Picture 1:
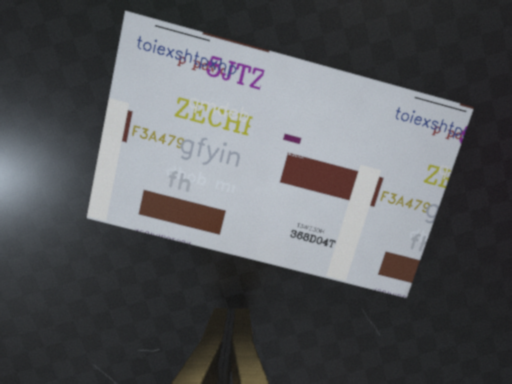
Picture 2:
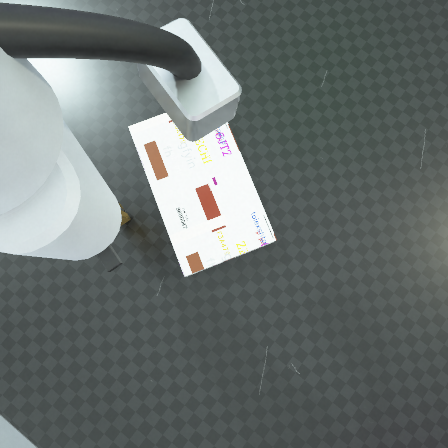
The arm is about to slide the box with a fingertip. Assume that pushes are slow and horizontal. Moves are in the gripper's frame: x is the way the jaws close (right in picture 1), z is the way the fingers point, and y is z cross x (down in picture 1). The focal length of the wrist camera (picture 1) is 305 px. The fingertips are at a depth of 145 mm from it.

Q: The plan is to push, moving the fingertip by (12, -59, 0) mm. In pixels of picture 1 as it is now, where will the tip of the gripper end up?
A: (258, 199)

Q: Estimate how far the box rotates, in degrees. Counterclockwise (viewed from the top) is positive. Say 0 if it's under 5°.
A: 0
